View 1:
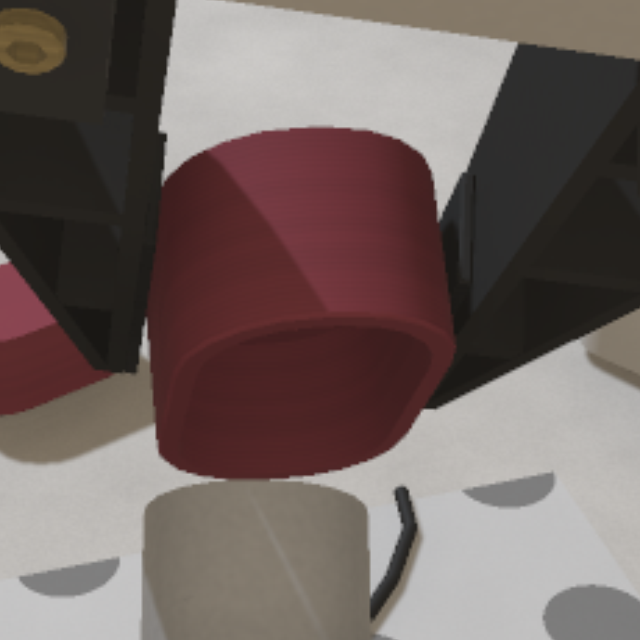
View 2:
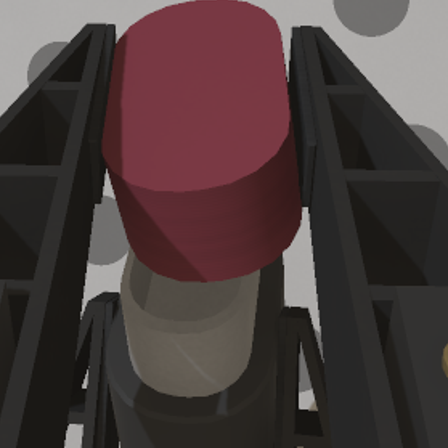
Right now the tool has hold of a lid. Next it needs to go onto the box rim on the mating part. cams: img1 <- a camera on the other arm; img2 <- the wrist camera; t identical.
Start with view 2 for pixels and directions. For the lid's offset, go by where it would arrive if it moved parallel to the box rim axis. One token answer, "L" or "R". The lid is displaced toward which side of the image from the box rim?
R
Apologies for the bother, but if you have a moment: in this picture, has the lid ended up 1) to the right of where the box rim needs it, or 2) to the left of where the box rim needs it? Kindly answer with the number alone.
1
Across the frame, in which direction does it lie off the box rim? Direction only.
right
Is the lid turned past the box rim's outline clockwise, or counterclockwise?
counterclockwise
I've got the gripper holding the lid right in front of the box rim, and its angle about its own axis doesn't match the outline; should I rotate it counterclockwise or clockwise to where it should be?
Rotate it 8° clockwise.
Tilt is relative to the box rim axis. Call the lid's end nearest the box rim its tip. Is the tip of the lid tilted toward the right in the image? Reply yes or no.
yes
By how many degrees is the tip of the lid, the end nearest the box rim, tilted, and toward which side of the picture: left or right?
6° to the right
